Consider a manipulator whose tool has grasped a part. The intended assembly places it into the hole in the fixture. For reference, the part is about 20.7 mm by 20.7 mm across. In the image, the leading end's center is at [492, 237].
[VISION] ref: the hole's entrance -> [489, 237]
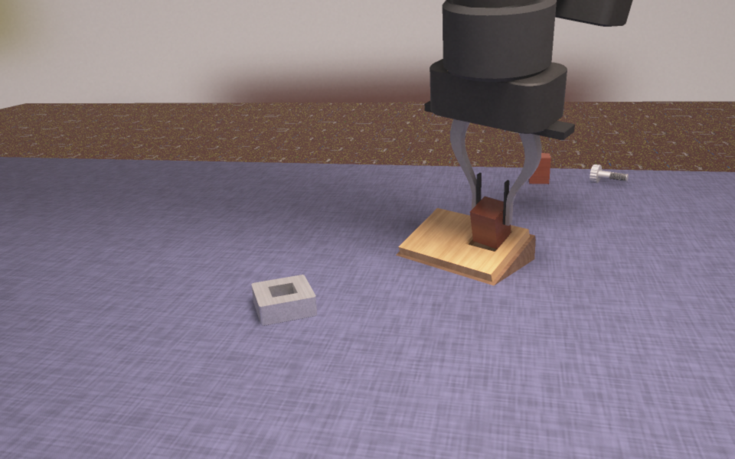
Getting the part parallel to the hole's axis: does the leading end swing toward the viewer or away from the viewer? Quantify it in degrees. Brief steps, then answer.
Leading end at [492, 237]
20 mm back along its center line: [490, 216]
If it were straight, that would be at [488, 216]
The difference has a component of 1.0 px toward the viewer
At about 0.79 px/mm, that's 1.0 / 0.79 = 1.3 mm
Its tail end leans asin(1.3 / 20) = 4° that way, so its leading end points away from the viewer
Answer: 4° toward

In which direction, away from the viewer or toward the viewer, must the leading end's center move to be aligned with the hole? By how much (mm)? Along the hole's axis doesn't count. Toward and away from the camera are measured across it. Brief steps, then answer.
Leading end at [492, 237], hole at [489, 237]
Gap along the axis ≈ 1.2 mm
Pushed straight in, it lands at [492, 238]
Its miss has a component of 1.4 px toward the viewer
Scale that way ≈ 0.81 px/mm
Offset = 1.4 / 0.81 = 1.7 mm
Answer: 1.7 mm away

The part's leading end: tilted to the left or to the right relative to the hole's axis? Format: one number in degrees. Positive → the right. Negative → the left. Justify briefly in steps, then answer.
Leading end at [492, 237]
20 mm back along its center line: [490, 216]
If it were straight, that would be at [488, 216]
The difference has a component of 2.1 px to the right
At about 1.38 px/mm, that's 2.1 / 1.38 = 1.5 mm
Its tail end leans asin(1.5 / 20) = 4° that way, so its leading end points to the left
Answer: -4

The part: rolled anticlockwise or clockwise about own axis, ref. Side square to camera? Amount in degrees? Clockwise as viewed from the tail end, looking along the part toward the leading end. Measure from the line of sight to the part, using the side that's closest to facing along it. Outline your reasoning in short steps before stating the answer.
Across its leading end, its midline runs from [480, 233] to [504, 241]
Square to the camera, that would run from [478, 238] to [506, 236]
So it's rolled about 34° clockwise
Answer: 34° clockwise

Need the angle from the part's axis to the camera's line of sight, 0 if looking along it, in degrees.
49

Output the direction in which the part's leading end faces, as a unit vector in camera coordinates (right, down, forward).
[0.19, 0.76, 0.62]

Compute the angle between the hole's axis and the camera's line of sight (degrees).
52

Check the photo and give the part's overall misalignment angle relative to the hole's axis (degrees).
6
